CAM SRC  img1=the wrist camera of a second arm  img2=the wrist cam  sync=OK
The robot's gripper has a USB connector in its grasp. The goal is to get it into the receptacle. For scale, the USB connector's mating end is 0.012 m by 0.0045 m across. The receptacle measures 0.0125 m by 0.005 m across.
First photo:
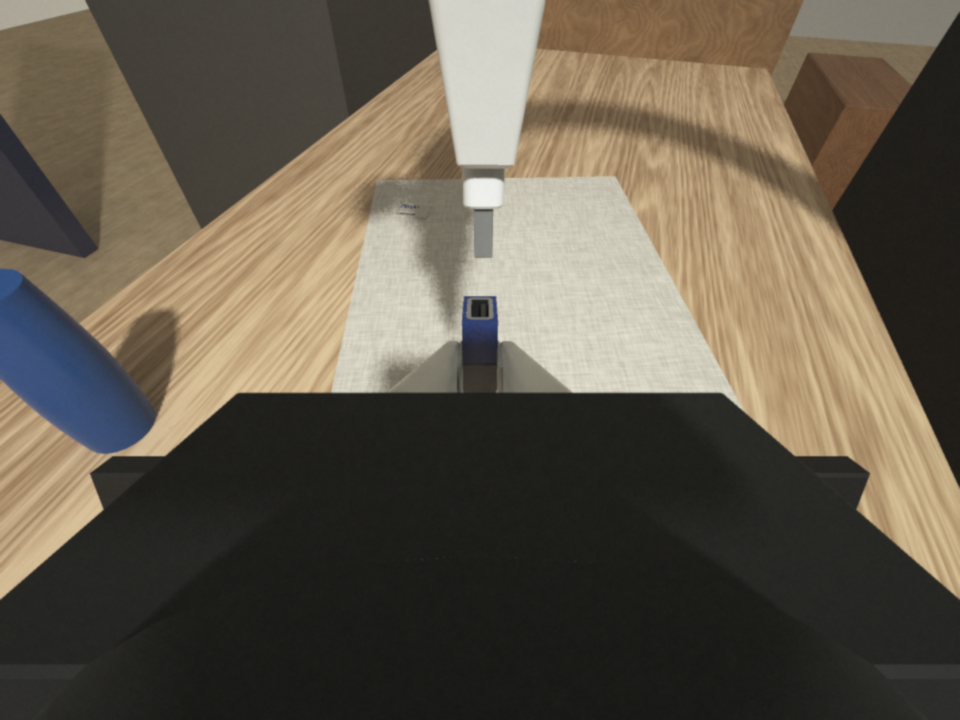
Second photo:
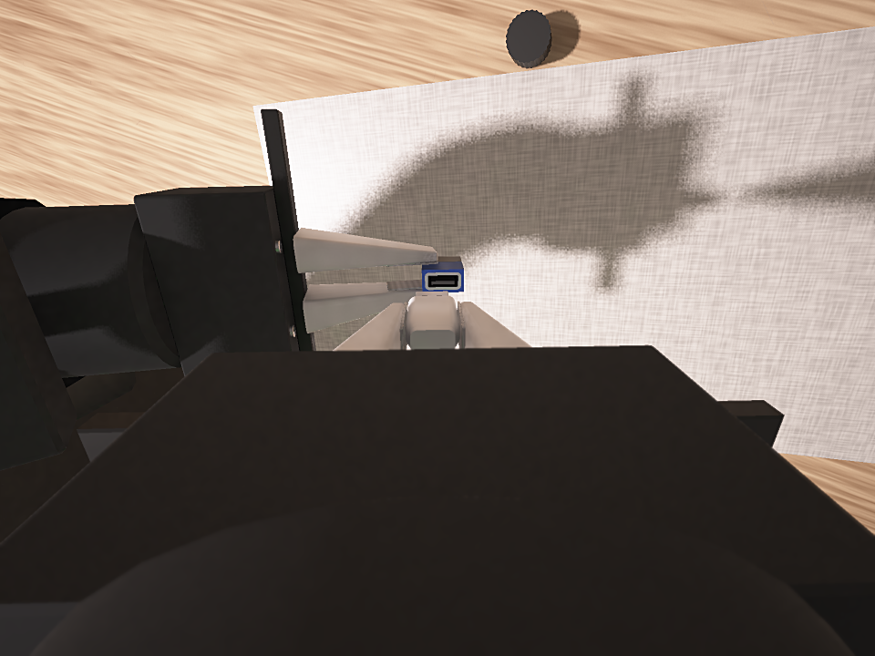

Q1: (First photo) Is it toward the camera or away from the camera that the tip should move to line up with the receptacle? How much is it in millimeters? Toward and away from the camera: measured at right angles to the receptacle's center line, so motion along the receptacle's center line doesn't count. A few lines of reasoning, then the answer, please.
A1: The first photo: tip at [483, 250], receptacle at [480, 308]
The second photo: tip at [432, 297], receptacle at [443, 281]
Let g be the gap along the axis, d the offset away from the first photo's camera, and s the offset to the right in the first photo
s ≈ 0.8 mm
In the first photo it looks 14.4 mm out along the axis: 0.91 g + 0.41 d = 14.4
In the second photo it looks -4.7 mm across the axis (right is positive): 1.0 d - 0.1 s = -4.7
Solving: g = 17.9 mm, d = -4.6 mm
Final answer: Away, 4.6 mm

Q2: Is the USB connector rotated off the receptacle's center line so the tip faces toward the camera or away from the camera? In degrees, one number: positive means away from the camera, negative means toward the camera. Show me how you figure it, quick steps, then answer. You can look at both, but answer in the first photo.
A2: If it were straight, the USB connector would be seen about 73° from end-on
It's seen about 73° from end-on
Its back end leans 73 - 73 = 0°
Final answer: 0

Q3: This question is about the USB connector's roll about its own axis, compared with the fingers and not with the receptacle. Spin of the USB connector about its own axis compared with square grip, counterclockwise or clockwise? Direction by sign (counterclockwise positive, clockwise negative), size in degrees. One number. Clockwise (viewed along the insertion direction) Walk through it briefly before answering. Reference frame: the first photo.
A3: Across its tip, its midline runs from [474, 250] to [492, 251]
Square in the fingers, that would run from [474, 250] to [492, 251]
So it's rolled about 0°
Final answer: 0
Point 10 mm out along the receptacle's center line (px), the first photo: [480, 274]
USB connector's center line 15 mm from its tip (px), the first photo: [483, 188]
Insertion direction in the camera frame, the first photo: [0.00, 0.86, 0.51]
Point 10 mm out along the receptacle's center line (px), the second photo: [443, 288]
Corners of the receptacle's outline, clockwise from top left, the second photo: [427, 275], [458, 274], [458, 286], [427, 287]
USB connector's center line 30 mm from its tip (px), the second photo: [432, 328]
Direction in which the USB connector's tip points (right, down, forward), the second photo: [-0.02, -0.39, 0.92]
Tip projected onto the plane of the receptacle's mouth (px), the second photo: [431, 283]
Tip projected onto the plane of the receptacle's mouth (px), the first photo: [483, 314]

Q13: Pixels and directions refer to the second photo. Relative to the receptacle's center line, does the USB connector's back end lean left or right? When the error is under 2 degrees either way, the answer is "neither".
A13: neither
